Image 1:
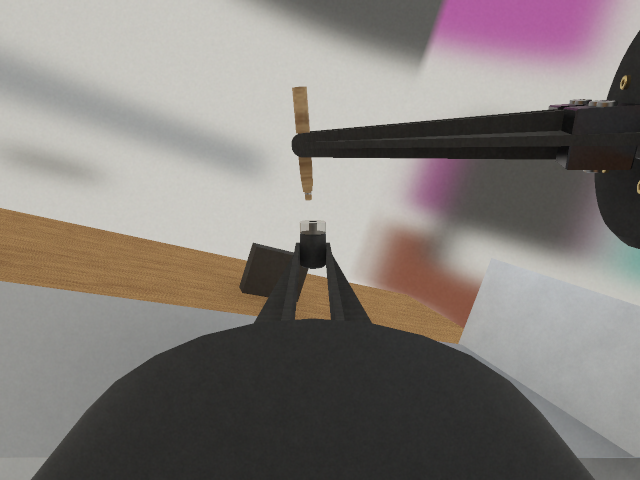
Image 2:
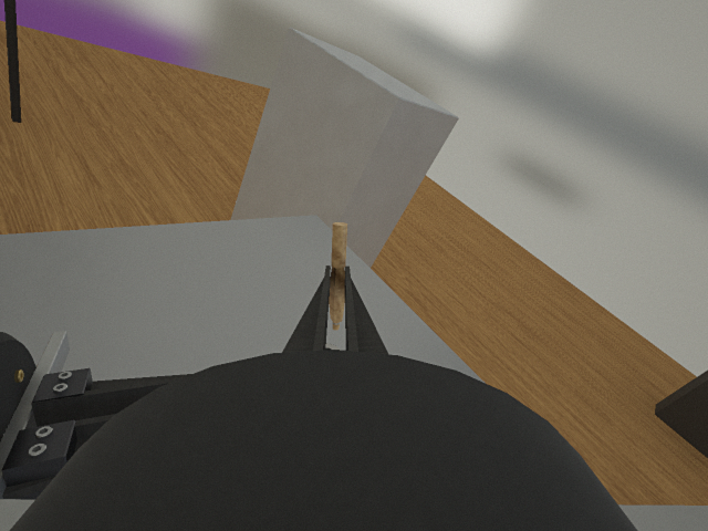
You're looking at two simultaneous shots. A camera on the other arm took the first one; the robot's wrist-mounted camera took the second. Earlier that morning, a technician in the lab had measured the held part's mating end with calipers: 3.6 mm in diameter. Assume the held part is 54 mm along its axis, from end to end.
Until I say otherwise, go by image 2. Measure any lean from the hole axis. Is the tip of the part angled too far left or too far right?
Too far right

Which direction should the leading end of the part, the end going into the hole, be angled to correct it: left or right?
left

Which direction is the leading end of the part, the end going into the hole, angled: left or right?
right

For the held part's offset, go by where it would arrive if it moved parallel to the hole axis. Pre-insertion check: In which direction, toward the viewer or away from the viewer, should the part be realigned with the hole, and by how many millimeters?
Toward the viewer, 3 mm

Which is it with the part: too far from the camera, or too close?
Too far from the camera, 3 mm.
